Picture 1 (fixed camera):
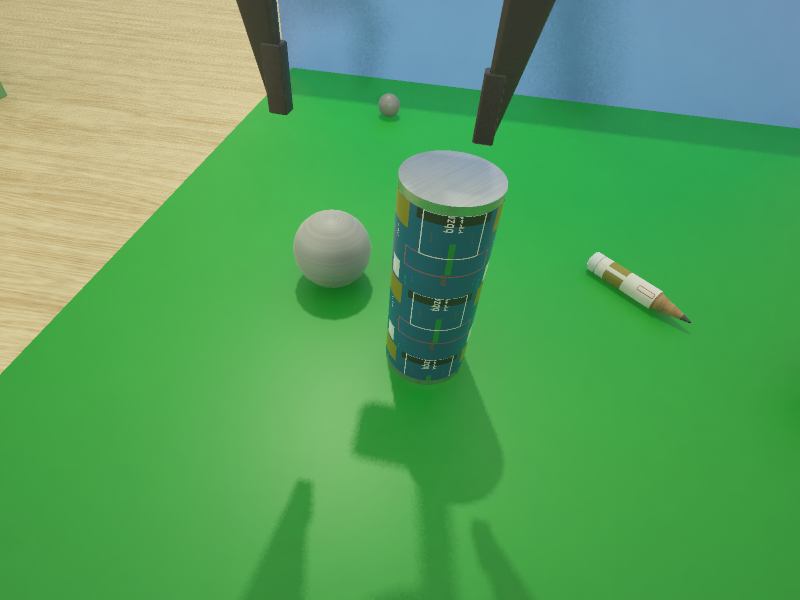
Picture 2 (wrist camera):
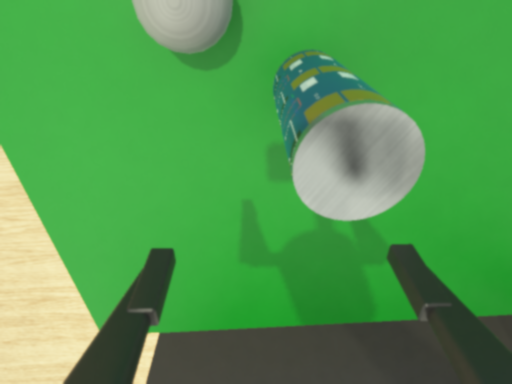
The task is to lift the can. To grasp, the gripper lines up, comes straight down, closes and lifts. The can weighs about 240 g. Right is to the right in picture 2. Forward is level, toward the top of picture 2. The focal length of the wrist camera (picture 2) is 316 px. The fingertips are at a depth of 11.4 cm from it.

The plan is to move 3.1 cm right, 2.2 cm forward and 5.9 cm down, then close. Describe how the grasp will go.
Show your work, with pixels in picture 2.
Open fingertips: (258, 136) and (416, 133)
Their height above the table: 10.3 cm
Way in: clear.
The fingers overlap it by 3.1 cm from their tips.
Width at the pads: 5.2 cm
Once gripped, the pads press on it head-on.
Weight: about 240 g
Center of mass: (324, 115), 0.3 cm horizontally from the middle of where it's gripped
The pads can hold that.
Answer: It's held firmly, and lifts cleanly.

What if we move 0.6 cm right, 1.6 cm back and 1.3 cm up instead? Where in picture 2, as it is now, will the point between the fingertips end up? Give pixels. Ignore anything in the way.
(300, 311)

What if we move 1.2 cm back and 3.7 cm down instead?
(274, 218)
